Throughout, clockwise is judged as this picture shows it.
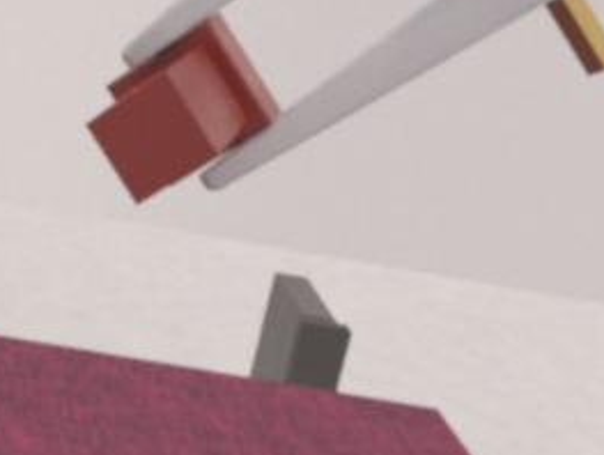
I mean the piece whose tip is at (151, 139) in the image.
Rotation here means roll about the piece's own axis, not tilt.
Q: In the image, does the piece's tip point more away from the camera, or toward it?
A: Toward
